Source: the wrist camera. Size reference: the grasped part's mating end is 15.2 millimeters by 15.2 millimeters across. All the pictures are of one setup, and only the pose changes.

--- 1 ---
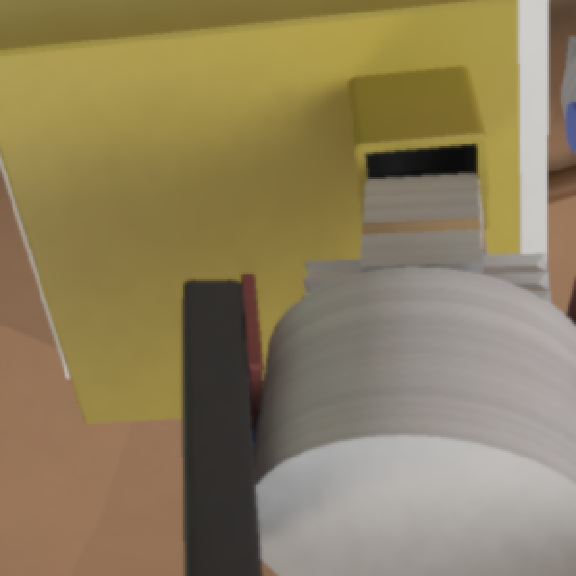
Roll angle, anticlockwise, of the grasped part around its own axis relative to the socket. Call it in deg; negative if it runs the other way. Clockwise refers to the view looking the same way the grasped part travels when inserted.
+4

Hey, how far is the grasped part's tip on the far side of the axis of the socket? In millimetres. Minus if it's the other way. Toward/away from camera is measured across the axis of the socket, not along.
0.0

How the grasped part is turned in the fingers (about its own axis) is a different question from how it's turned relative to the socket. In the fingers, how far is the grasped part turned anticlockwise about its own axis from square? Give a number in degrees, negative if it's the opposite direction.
+14

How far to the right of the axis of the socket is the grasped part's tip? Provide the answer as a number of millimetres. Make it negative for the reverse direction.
0.0

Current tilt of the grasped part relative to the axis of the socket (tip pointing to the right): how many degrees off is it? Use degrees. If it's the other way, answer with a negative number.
+7

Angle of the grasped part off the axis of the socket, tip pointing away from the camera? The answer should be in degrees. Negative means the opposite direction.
-2
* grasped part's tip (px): (427, 213)
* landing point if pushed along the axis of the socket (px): (423, 190)
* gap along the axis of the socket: 5.1 mm

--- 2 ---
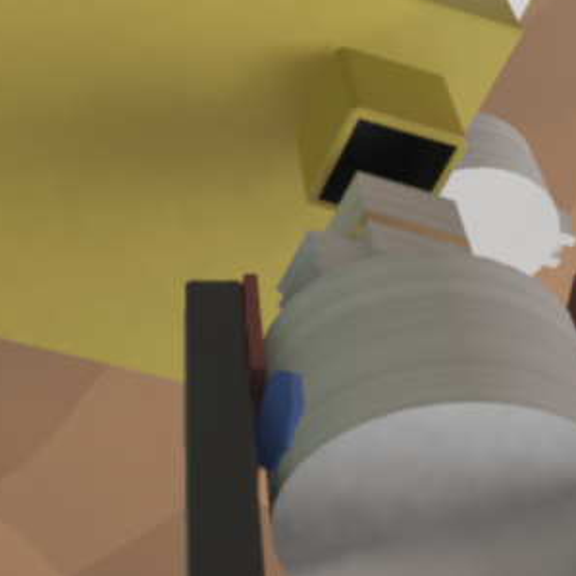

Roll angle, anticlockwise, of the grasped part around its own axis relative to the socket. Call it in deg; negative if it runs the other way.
-1

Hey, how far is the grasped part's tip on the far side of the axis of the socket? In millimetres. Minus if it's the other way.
+3.1

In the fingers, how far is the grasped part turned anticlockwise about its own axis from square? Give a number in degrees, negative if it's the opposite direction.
-20

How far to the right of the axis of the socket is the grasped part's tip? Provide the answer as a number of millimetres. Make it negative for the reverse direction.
-2.2

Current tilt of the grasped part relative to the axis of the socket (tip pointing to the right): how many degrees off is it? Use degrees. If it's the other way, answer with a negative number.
0

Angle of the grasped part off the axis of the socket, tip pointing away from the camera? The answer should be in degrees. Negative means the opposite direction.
0
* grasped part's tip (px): (382, 223)
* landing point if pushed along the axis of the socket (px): (375, 192)
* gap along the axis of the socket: 6.9 mm

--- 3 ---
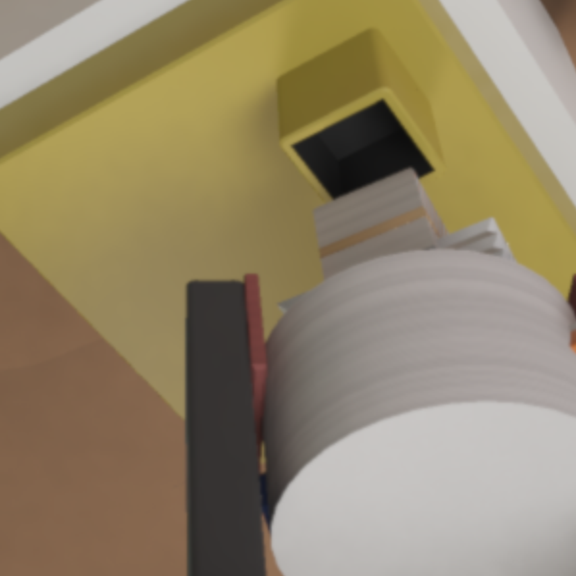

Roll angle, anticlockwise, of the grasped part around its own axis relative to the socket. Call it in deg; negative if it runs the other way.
-6

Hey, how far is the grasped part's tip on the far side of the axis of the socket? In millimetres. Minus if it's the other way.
+4.9

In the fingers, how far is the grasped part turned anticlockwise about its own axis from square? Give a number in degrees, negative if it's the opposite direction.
+29

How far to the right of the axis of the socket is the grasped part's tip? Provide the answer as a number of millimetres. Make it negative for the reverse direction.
+1.4

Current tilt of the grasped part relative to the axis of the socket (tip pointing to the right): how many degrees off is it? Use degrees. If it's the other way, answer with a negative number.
-3

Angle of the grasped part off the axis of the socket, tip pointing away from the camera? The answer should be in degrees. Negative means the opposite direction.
0
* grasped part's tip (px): (383, 223)
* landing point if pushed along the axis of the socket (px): (376, 182)
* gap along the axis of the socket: 9.2 mm

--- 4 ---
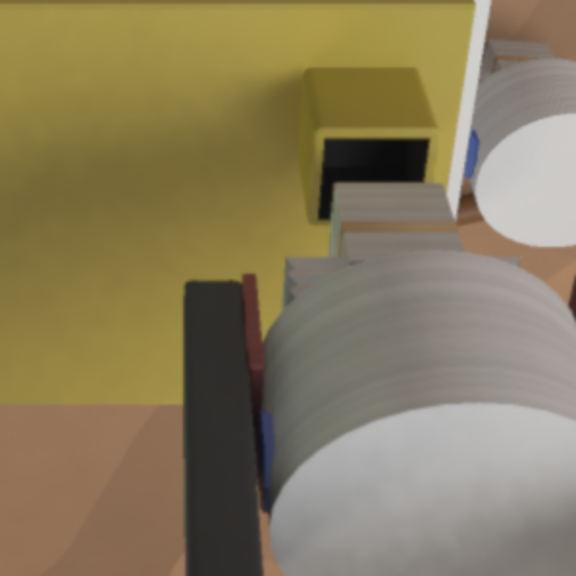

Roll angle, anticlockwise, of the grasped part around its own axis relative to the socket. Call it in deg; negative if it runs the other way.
0

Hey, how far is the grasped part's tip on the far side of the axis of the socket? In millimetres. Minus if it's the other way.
0.0

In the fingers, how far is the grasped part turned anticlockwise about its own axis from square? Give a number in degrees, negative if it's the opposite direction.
0

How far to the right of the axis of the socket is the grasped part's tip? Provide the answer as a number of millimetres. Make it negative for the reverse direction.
0.0

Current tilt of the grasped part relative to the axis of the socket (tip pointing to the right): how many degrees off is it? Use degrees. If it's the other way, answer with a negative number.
0

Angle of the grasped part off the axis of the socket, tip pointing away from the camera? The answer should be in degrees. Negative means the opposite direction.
0
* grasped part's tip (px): (383, 223)
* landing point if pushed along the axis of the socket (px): (372, 179)
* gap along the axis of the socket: 9.9 mm

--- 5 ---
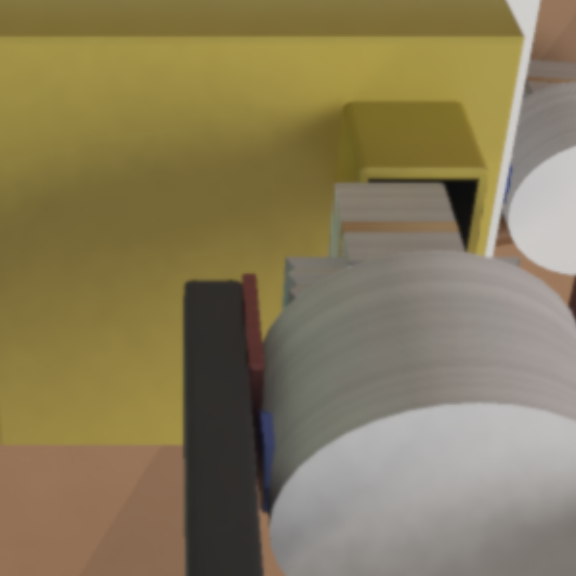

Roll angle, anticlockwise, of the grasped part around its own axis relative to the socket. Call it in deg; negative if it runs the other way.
0

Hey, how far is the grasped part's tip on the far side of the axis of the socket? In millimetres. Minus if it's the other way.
-1.6

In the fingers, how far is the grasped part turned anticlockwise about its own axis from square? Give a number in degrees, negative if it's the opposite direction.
0

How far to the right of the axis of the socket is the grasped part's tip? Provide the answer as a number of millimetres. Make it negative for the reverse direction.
-4.8

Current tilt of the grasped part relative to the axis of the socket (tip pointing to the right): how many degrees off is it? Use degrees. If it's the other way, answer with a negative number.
0

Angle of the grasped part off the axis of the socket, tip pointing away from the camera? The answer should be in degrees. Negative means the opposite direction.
0
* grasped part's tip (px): (383, 223)
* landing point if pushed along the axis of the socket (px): (382, 220)
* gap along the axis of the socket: 0.5 mm

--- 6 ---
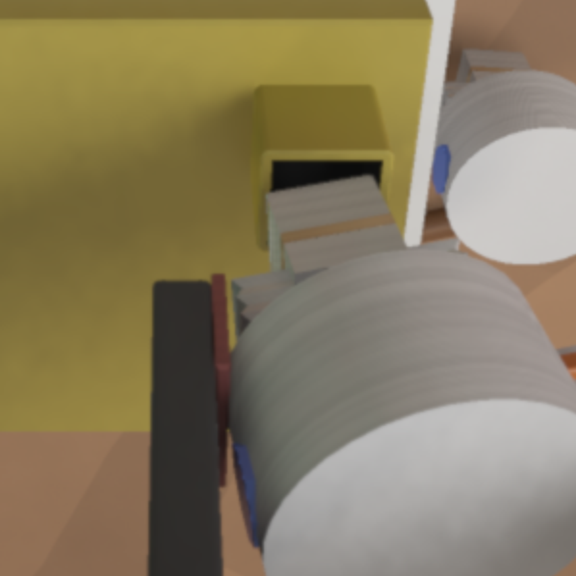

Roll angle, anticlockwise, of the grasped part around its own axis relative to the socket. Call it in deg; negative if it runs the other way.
+5

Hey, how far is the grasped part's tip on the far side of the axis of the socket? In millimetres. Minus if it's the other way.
+1.8

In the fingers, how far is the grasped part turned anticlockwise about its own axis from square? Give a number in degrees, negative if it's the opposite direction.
+5

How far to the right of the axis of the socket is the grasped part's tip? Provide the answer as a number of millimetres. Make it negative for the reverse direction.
-1.1

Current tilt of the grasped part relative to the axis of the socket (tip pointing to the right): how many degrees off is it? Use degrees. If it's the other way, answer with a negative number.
-9

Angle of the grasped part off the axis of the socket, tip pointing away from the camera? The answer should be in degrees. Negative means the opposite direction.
-2
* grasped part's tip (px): (319, 223)
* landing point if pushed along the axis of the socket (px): (317, 214)
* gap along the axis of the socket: 2.0 mm

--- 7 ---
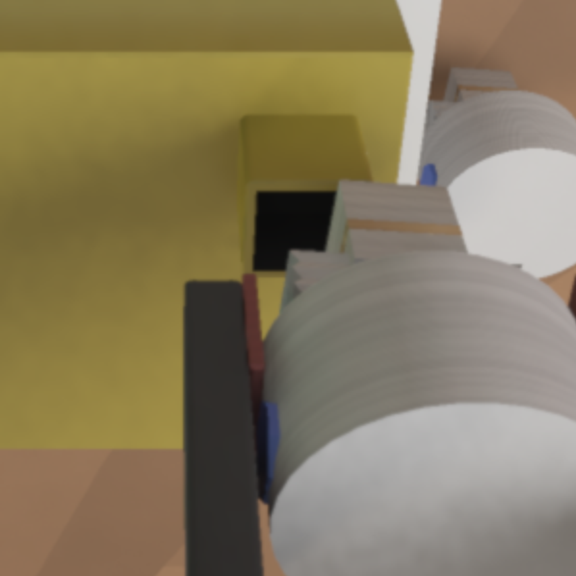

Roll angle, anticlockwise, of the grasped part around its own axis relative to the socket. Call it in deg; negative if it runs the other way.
-4

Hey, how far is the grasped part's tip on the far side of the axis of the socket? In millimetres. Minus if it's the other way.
-2.2

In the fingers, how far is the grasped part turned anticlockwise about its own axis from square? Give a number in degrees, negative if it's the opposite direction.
-4

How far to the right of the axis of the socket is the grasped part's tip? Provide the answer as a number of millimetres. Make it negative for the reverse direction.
+11.0

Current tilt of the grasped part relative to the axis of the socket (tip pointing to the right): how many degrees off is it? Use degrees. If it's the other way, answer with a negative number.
0

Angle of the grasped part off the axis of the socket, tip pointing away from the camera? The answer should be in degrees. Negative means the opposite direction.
0
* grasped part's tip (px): (383, 223)
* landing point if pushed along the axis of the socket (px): (379, 207)
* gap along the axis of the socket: 3.3 mm

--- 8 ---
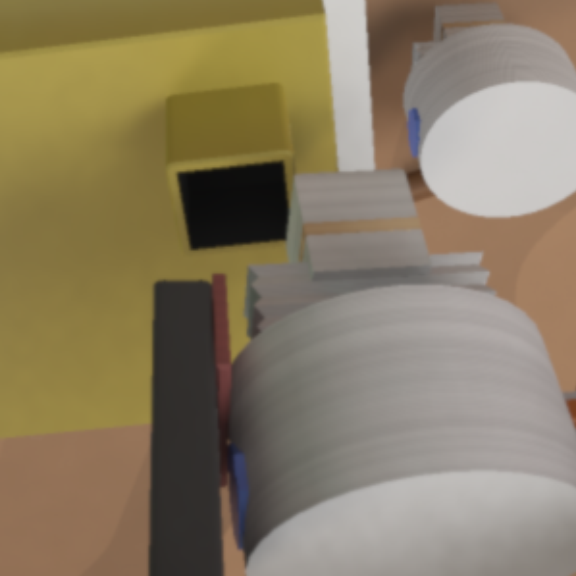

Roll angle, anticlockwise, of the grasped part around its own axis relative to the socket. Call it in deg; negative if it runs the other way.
-8

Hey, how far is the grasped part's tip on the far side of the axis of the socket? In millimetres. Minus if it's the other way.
-3.1

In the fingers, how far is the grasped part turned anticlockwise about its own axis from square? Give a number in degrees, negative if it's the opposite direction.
0

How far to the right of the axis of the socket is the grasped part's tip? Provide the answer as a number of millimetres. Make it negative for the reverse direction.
+15.2

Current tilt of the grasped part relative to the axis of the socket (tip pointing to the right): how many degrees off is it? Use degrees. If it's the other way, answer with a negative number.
-3

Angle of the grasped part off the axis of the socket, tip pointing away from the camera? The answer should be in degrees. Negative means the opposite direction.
-9
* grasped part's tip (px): (342, 205)
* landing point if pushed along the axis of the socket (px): (337, 178)
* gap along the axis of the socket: 5.9 mm
